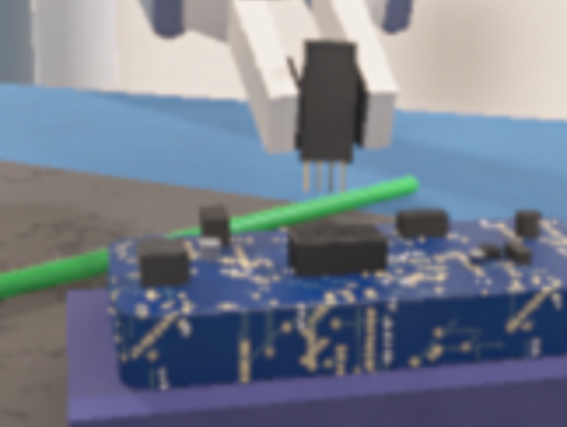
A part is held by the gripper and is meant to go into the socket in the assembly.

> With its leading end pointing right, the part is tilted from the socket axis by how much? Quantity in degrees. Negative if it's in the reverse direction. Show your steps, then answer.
Leading end at (324, 191)
30 mm back along its center line: (330, 46)
If it were straight, that would be at (325, 46)
The difference has a component of 4.7 px right
At about 4.96 px/mm, that's 4.7 / 4.96 = 0.9 mm
Its rear end leans asin(0.9 / 30) = 2° that way, so its leading end points left
Final answer: -2

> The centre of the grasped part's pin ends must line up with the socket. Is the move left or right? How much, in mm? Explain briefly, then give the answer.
Leading end at (324, 191), socket at (336, 232)
Gap along the axis ≈ 3.9 mm
Pushed straight in, it lands at (324, 209)
Its miss has a component of 13.1 px left
Scale that way ≈ 4.98 px/mm
Offset = 13.1 / 4.98 = 2.6 mm
Final answer: Right, 2.6 mm

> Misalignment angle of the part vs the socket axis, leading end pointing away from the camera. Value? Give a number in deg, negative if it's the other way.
-2
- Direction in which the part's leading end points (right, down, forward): [-0.05, 0.98, 0.20]
